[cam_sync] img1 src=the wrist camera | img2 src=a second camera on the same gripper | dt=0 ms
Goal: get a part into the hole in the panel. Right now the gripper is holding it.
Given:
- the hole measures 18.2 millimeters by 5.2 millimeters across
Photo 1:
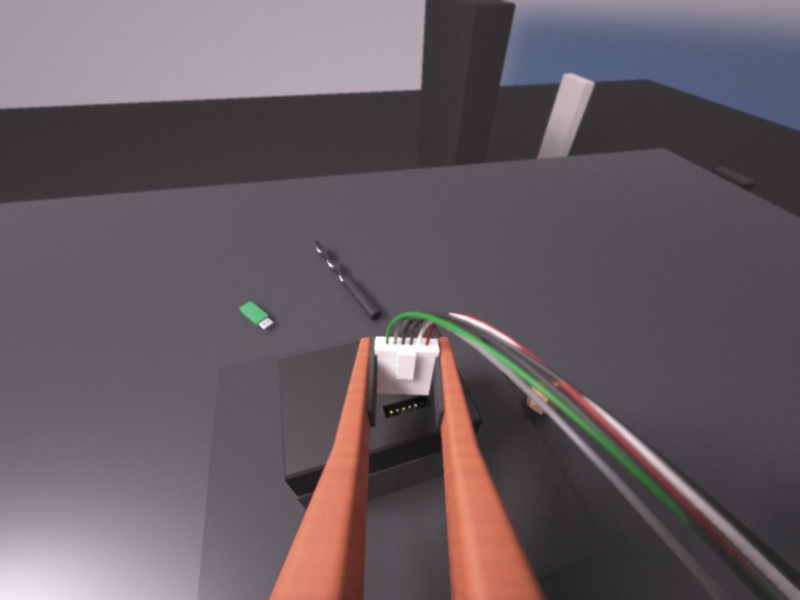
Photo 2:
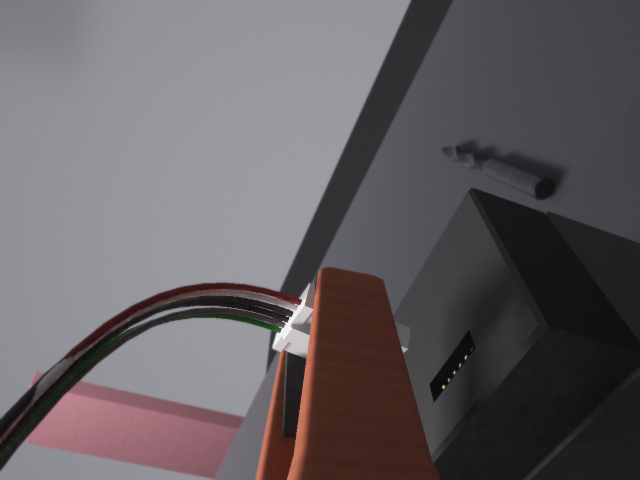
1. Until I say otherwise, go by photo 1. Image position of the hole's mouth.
(406, 406)

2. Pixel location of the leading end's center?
(402, 388)

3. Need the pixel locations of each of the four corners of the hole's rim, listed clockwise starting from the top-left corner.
(382, 406), (426, 394), (431, 405), (385, 418)

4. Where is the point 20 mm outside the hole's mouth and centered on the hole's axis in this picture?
(408, 379)

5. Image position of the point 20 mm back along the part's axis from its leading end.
(406, 350)

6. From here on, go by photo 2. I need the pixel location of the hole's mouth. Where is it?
(451, 367)

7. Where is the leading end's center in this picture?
(388, 356)

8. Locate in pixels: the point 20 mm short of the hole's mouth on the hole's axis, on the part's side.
(366, 345)

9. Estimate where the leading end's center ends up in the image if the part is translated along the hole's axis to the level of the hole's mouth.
(446, 371)

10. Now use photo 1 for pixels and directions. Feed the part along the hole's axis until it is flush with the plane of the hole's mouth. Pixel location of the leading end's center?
(402, 406)

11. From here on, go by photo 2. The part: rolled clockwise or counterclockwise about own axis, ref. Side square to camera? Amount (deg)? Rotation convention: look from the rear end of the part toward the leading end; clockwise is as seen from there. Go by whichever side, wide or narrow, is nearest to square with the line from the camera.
counterclockwise, 33 deg

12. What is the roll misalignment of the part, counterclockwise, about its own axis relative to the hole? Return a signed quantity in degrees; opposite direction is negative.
-17

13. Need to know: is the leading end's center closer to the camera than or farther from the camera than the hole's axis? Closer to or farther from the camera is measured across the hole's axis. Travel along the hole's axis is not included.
farther

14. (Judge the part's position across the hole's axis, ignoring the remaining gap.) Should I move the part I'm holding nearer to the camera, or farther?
I should move it nearer.

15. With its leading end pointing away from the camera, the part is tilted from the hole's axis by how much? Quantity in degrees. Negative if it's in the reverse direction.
-1

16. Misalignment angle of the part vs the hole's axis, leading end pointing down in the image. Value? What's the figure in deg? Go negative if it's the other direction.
+7

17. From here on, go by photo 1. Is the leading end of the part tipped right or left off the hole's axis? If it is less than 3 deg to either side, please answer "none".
none

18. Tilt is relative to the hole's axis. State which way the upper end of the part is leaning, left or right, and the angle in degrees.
Right, 2 degrees
